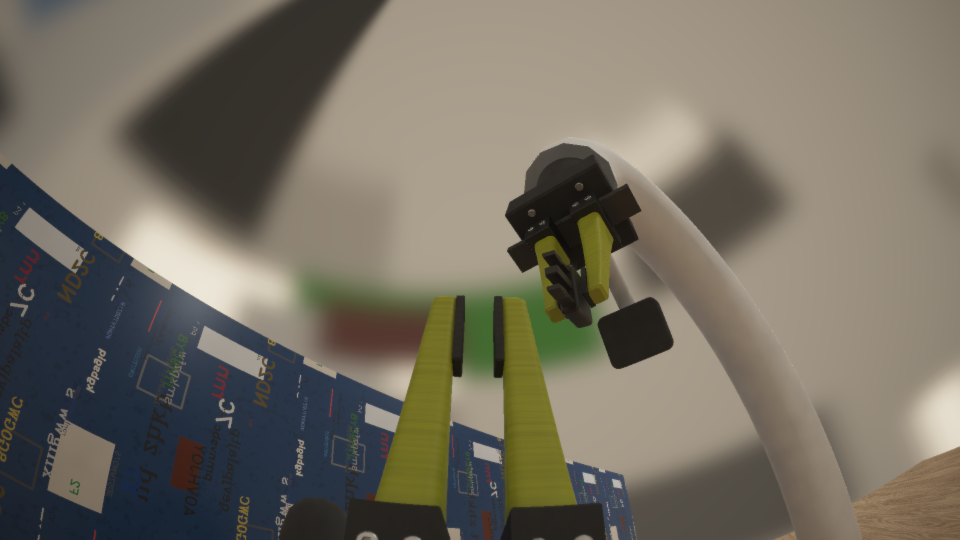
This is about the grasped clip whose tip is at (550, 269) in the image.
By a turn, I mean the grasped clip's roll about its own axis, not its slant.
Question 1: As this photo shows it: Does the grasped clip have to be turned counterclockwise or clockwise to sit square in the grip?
counterclockwise
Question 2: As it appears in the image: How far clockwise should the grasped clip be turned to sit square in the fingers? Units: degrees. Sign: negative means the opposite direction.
-8
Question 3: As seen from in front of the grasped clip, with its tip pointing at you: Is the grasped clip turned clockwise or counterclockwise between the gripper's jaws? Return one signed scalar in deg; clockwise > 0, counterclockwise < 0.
+8
